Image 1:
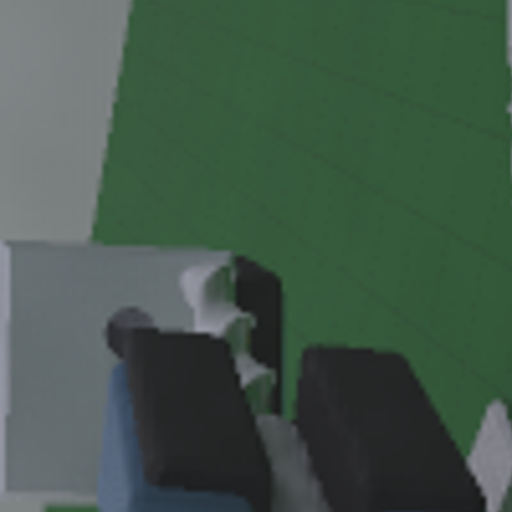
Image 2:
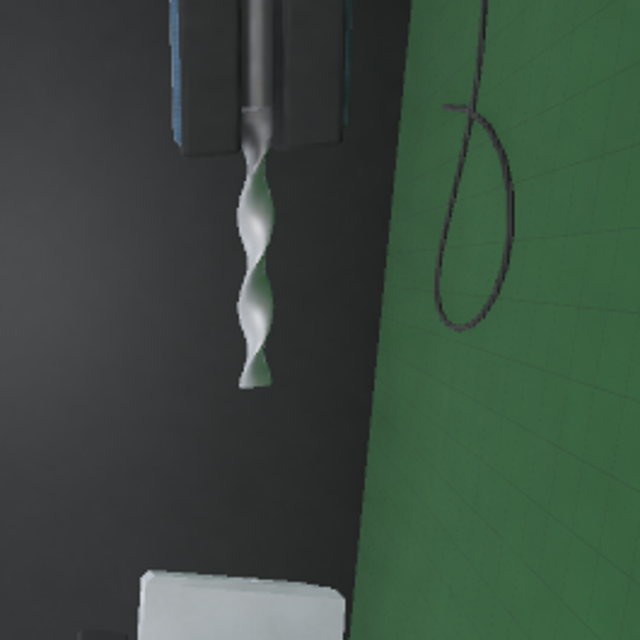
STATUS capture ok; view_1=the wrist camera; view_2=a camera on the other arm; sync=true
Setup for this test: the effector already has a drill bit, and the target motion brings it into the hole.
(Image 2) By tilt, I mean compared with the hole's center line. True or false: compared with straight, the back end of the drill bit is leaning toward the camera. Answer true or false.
true
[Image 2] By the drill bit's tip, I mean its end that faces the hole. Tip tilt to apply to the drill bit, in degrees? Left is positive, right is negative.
+3.7°
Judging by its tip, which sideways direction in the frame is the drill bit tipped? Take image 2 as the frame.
Right
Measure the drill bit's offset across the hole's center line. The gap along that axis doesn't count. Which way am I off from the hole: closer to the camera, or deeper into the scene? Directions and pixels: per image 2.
Deeper into the scene.
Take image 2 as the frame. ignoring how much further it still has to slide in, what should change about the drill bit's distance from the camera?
make it closer
